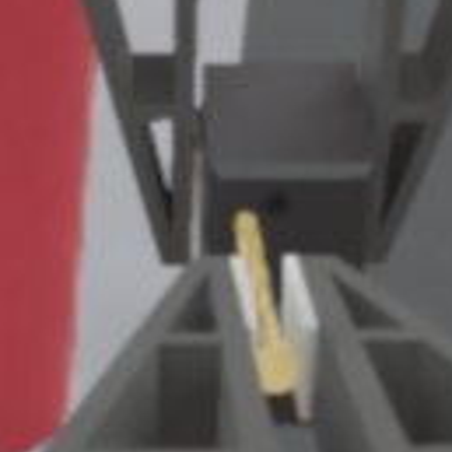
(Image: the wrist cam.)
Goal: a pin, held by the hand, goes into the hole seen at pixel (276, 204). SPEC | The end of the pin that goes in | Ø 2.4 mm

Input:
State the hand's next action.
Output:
Tilt the pin's back end 2.5° left and 18.5° to the far side, pivoting on its tip. Shift the pin 4.3 mm right and 4.7 mm to the far side. Then slide it straight in.

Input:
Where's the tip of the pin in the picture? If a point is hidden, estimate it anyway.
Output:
[243, 213]

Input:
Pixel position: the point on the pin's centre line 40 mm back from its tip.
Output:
[271, 345]

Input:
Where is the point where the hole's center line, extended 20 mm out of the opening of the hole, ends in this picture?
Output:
[289, 306]

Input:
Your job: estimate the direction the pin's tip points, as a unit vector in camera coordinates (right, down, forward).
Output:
[0.01, -0.23, 0.97]

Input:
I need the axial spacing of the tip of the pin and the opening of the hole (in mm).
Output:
6.9 mm

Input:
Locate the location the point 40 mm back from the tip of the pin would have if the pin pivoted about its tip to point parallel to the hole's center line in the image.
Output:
[265, 446]

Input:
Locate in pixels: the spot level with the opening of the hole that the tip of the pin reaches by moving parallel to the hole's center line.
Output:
[240, 179]
